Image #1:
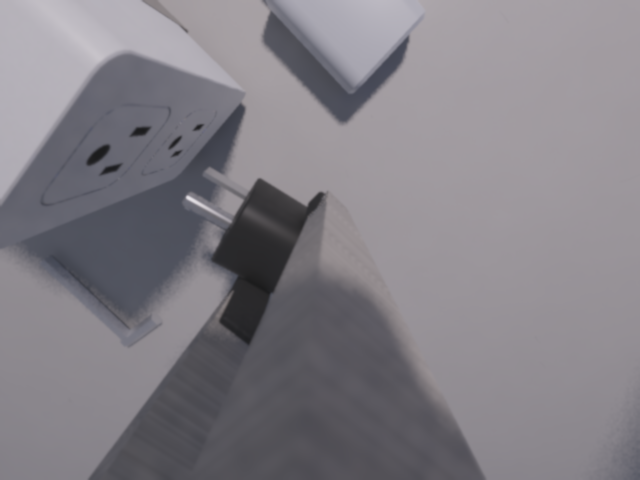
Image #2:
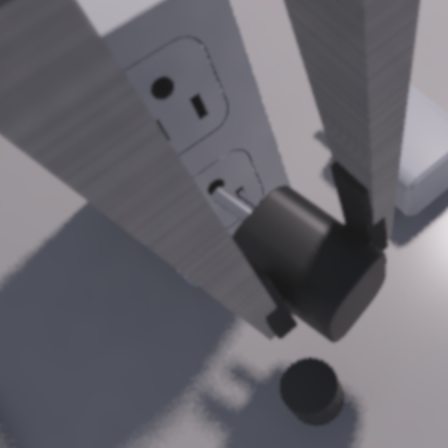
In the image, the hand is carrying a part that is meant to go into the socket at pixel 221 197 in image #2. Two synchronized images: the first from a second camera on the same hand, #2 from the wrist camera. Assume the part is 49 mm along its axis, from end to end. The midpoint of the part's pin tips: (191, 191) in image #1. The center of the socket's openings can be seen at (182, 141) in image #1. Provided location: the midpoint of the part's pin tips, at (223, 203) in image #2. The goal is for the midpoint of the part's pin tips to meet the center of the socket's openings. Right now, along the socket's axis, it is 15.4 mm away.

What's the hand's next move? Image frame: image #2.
Swing the part's rear end 9° left and 7° closer to the camera, pivoting on its tip. Turn it 3° clockwise, as seen from its rear end. Shift the part 1.0 mm right and 18.4 mm farther from the camera. Then push it straight in.
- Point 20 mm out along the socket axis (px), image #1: (226, 181)
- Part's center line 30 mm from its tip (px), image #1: (275, 239)
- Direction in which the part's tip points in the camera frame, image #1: [-0.83, -0.50, -0.27]
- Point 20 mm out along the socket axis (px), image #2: (260, 236)
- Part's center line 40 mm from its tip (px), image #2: (333, 282)
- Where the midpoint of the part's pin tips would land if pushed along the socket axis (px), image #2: (191, 171)
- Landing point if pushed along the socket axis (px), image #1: (150, 155)
